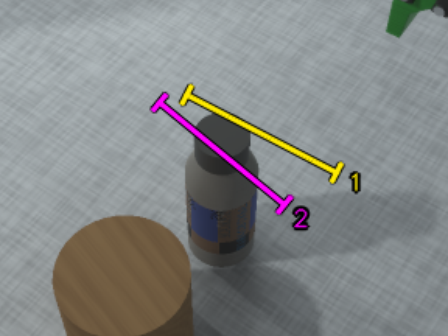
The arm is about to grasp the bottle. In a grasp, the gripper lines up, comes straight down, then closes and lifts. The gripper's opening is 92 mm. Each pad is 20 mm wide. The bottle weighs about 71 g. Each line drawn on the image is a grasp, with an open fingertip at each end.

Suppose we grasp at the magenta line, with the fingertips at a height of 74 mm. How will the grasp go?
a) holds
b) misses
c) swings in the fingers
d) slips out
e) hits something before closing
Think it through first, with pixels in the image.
Open fingertips: [159, 102] and [284, 204]
Way in: clear.
The fingers overlap it by 26 mm from their tips.
Width at the pads: 35 mm
Once gripped, the pads press on it about 20° from head-on.
Weight: about 71 g
Center of mass: [221, 195], 5 mm horizontally from the middle of where it's gripped
The pads can hold that.
Answer: a
